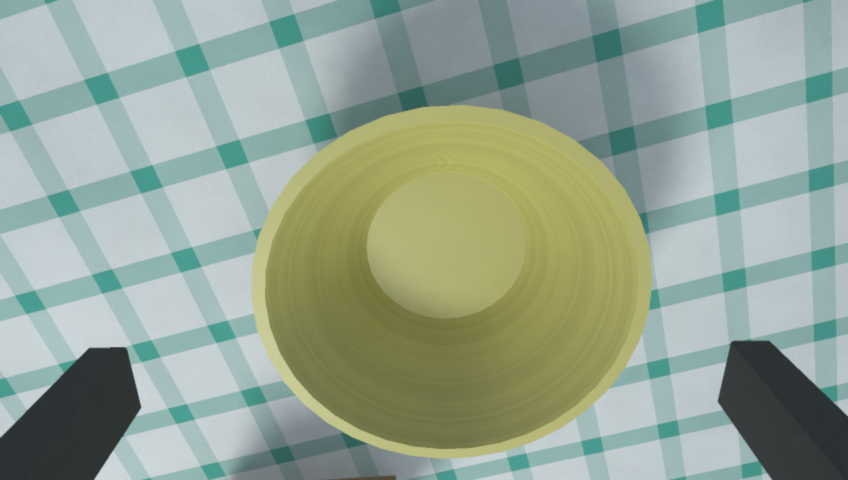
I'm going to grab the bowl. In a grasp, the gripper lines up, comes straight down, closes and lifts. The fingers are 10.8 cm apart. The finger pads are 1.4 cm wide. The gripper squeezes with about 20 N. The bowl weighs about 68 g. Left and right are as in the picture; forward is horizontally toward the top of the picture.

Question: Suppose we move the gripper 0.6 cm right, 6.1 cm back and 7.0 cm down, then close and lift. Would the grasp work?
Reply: No.

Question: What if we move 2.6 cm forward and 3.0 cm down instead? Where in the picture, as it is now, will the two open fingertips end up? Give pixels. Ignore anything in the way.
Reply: (172, 191) and (684, 185)

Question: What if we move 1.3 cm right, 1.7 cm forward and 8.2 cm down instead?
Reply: (289, 163) and (653, 158)
